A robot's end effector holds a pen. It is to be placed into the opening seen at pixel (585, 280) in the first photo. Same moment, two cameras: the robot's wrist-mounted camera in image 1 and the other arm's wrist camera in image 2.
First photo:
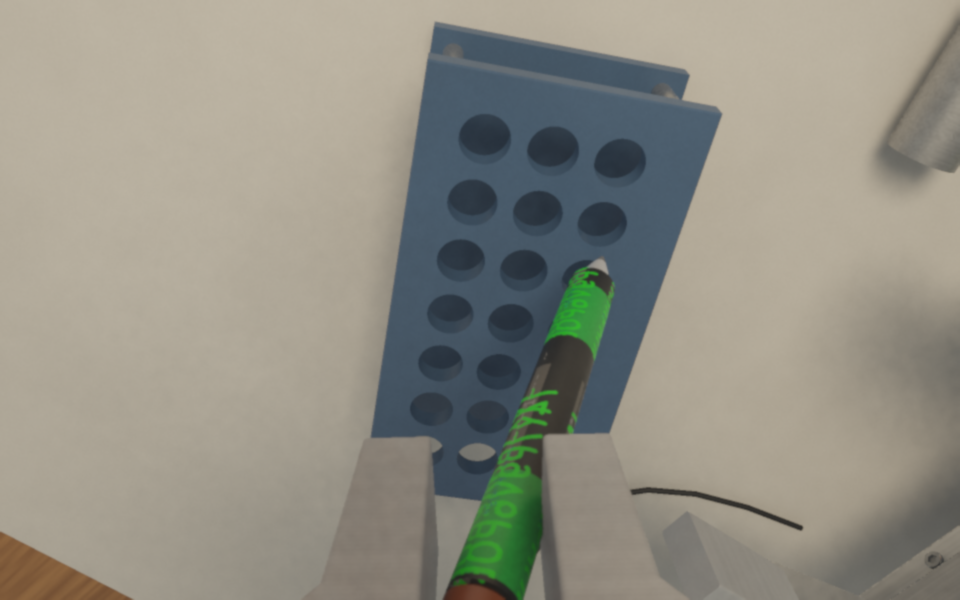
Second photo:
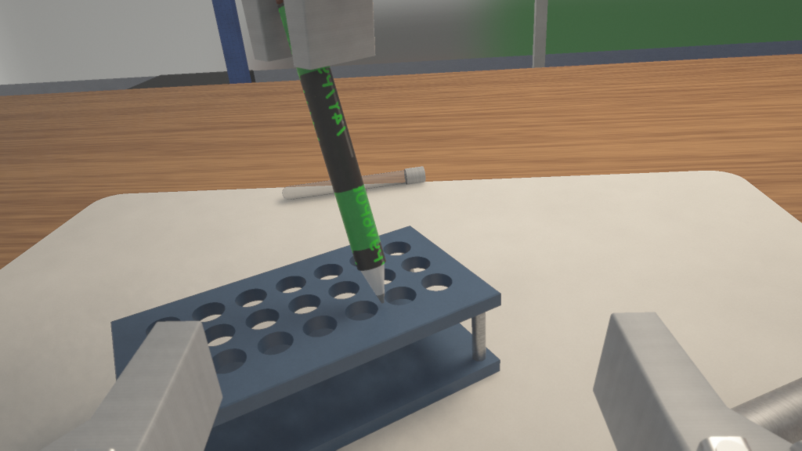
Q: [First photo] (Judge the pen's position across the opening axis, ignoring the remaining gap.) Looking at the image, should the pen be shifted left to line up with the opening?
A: Yes

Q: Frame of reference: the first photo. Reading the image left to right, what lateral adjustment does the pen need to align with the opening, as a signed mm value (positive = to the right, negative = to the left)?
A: -5 mm

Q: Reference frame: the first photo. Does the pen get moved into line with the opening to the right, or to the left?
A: left

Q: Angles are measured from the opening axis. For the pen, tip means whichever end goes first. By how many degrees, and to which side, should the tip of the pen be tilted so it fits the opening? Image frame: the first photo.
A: 16° to the left

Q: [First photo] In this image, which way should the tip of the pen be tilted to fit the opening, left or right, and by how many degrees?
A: Left, 16 degrees

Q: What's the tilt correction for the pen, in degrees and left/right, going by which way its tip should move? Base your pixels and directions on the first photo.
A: 16° left

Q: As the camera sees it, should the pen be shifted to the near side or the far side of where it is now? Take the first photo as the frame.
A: the far side

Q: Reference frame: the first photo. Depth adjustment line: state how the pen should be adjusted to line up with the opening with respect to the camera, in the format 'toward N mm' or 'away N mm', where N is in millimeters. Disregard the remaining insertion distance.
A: away 5 mm

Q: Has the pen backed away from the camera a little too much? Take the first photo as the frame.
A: No
